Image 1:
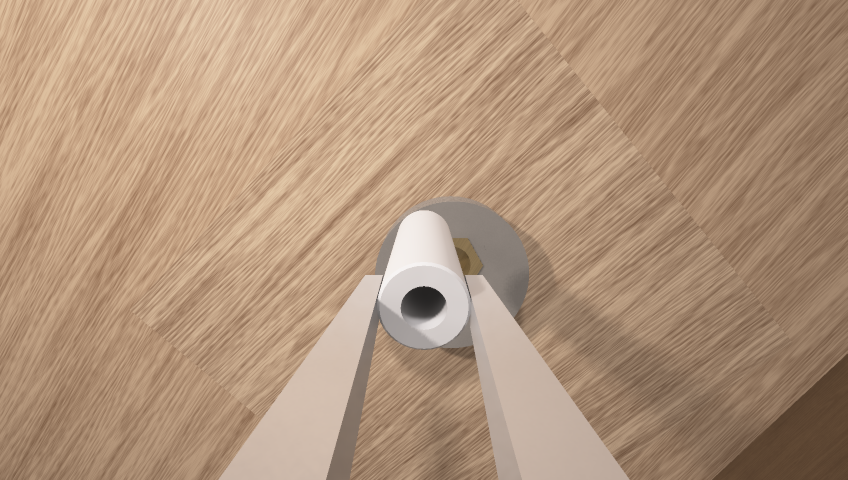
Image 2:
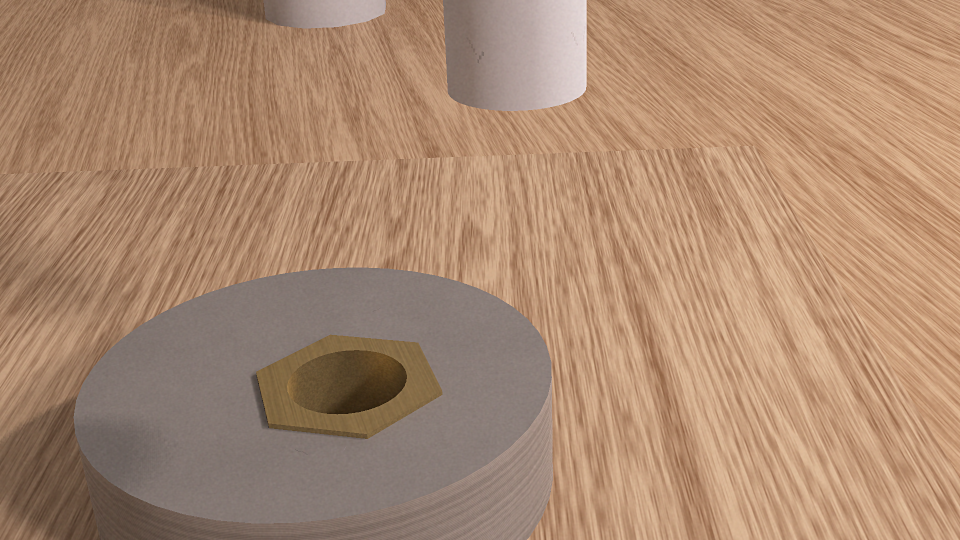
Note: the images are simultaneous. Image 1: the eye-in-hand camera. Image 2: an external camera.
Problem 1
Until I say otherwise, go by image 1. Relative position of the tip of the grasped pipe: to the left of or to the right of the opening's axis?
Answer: left
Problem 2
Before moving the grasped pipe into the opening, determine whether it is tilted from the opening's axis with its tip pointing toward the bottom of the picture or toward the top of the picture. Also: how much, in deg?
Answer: 0°
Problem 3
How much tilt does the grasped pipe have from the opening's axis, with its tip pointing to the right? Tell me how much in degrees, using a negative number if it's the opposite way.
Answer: 0
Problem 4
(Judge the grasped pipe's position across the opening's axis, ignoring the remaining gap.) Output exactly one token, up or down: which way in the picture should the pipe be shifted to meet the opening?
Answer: down
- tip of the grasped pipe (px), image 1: [423, 236]
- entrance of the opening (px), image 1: [451, 265]
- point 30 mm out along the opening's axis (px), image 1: [454, 279]
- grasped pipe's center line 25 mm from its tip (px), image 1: [423, 248]
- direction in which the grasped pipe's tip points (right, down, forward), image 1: [0.00, -0.23, 0.97]
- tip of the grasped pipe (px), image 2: [516, 88]
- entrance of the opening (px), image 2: [347, 380]
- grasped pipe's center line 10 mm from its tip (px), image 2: [515, 37]
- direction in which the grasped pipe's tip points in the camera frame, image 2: [0.04, 0.89, 0.45]
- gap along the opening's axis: 72.5 mm
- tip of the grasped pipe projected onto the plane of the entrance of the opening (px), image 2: [524, 402]
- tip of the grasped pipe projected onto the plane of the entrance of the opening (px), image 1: [423, 213]
